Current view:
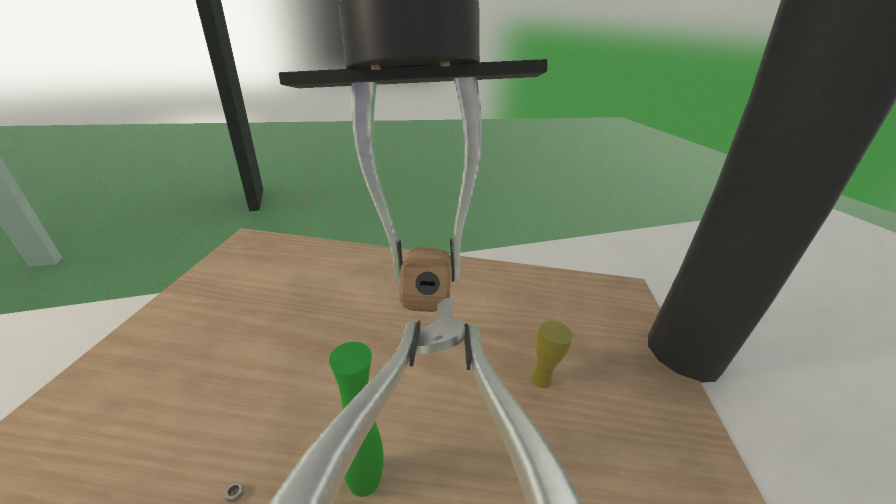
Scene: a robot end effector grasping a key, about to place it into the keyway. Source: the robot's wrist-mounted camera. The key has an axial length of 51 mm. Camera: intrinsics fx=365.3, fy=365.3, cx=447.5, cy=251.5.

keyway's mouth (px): (427, 283)
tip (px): (445, 300)
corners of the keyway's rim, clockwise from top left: (420, 280), (435, 281), (434, 286), (420, 285)
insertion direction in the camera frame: [0.01, -0.20, 0.98]
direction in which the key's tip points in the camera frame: [0.04, -0.20, 0.98]
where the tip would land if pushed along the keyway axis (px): (446, 283)
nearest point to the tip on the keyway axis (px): (423, 300)

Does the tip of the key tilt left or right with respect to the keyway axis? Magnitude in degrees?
2° right

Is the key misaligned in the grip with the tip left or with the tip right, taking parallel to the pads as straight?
right

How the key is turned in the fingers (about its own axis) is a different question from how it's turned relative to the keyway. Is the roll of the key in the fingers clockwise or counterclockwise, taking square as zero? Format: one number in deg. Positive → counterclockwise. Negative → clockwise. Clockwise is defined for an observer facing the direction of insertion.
20

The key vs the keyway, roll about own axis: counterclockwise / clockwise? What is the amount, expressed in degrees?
20° counterclockwise

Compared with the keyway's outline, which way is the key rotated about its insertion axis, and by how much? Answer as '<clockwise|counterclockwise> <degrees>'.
counterclockwise 20
